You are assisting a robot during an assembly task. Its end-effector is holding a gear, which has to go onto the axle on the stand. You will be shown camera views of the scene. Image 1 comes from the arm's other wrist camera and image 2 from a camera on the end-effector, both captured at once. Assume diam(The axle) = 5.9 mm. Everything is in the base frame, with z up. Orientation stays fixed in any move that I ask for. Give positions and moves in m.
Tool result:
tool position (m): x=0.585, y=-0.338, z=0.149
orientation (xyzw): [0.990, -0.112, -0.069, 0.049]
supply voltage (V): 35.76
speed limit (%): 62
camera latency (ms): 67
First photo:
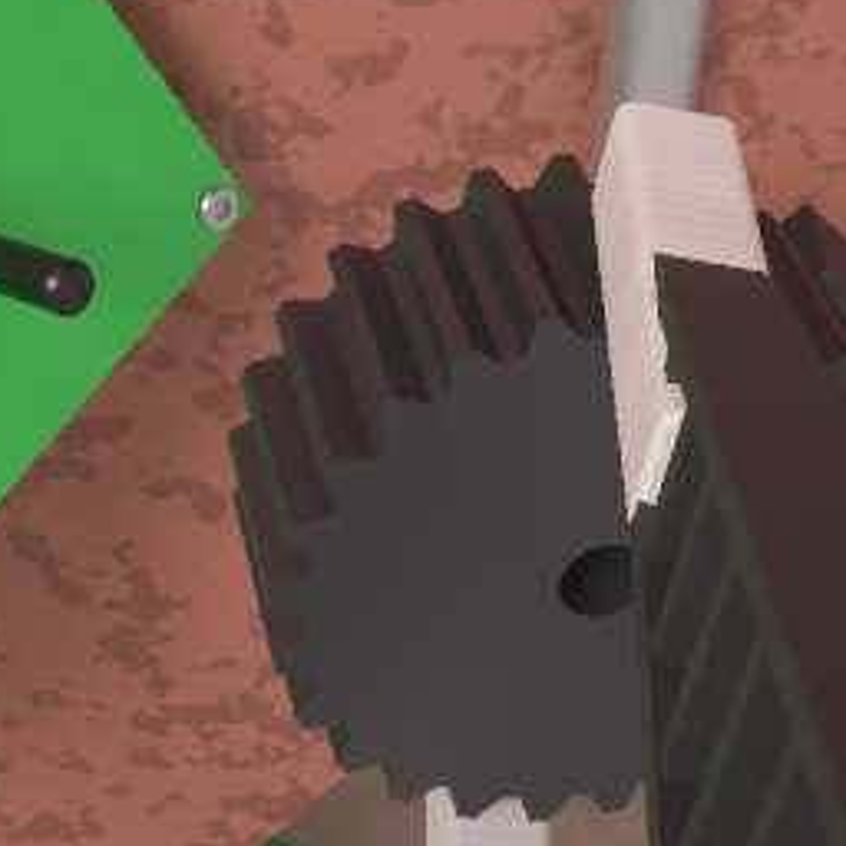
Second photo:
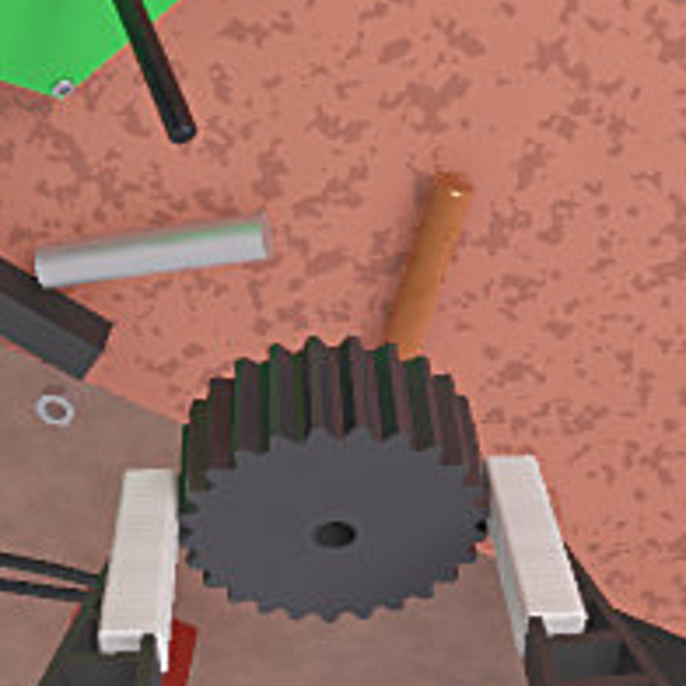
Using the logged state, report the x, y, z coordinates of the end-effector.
x=0.585, y=-0.338, z=0.149
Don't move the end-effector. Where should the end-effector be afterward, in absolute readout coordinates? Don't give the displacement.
x=0.585, y=-0.338, z=0.149
